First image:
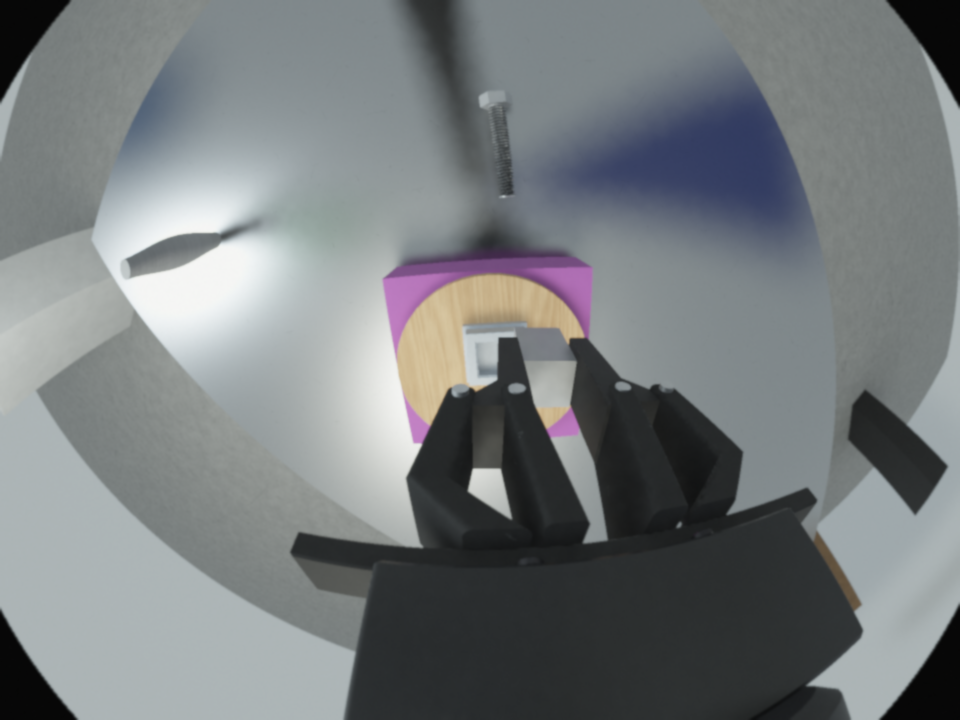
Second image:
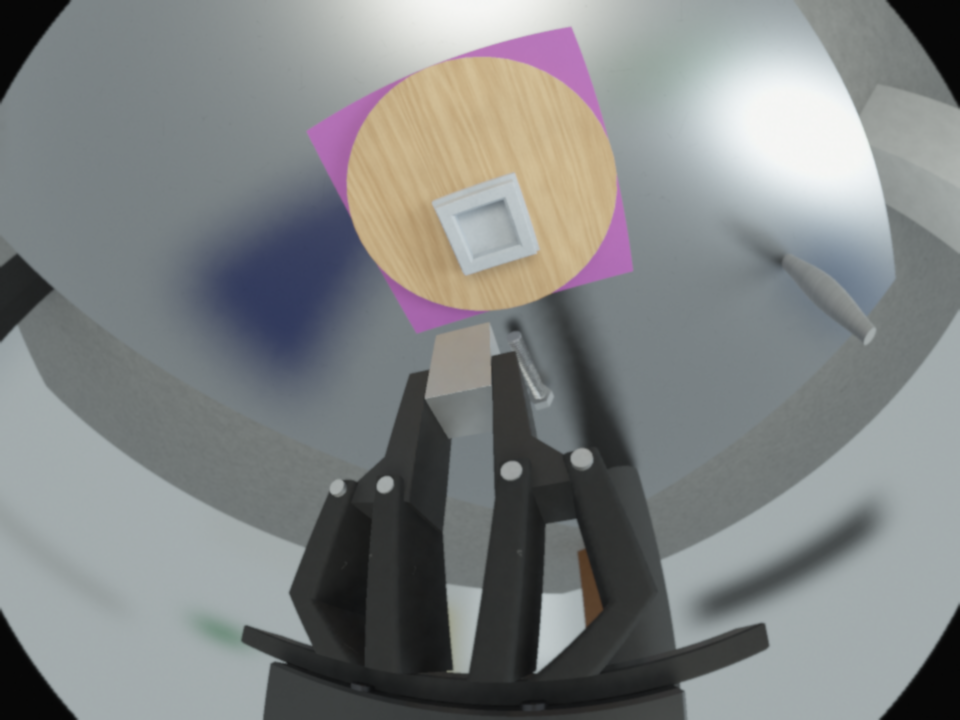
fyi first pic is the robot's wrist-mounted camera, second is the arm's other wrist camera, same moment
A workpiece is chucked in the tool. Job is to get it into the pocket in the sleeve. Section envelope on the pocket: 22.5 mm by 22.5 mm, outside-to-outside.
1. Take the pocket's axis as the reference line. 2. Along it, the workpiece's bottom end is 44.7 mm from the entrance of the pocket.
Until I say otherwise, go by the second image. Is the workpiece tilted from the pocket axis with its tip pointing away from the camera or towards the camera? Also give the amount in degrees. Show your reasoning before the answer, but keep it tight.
If it were straight, the workpiece would be seen about 39° from end-on
It's seen about 38° from end-on
Its tail end leans 39 - 38 = 1° towards the camera, so its tip points away from the camera
So: away, 1°

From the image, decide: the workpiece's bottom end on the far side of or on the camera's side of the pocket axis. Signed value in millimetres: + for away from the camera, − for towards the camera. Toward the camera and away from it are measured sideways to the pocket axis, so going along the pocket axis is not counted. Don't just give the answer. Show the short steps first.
The second image: tip at (470, 349), pocket at (487, 231)
The first image: tip at (535, 348), pocket at (496, 359)
Let g be the gap along the axis, d the offset away from the second image's camera, and s the offset to the right in the second image
s ≈ -5.2 mm
In the second image it looks 43.8 mm out along the axis: 0.32 g + 0.95 d + 0.05 s = 43.8
In the first image it looks -3.3 mm out along the axis: 0.45 g - 0.81 d - 0.38 s = -3.3
Solving: g = 44.7 mm, d = 31.3 mm
So: 31.3

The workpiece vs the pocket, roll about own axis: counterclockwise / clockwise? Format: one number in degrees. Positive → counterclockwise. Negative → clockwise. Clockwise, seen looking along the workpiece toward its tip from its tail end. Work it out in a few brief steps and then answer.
Across its tip, its midline runs from (445, 355) to (496, 343)
Matched to the pocket, that would run from (446, 357) to (496, 342)
So it's rolled about 3° clockwise
So: -3
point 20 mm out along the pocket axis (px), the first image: (498, 375)
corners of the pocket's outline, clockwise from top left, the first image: (476, 343), (514, 341), (515, 374), (479, 376)
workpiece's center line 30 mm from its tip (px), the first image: (546, 382)
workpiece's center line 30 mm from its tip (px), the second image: (468, 409)
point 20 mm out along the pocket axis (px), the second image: (487, 247)
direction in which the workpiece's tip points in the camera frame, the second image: [0.01, -0.63, 0.78]
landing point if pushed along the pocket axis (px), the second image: (474, 292)
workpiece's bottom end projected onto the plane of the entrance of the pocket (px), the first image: (523, 315)

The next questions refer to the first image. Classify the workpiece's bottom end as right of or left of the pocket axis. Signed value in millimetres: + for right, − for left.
21.0

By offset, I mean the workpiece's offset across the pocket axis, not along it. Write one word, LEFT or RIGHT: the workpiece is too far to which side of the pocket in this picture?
RIGHT
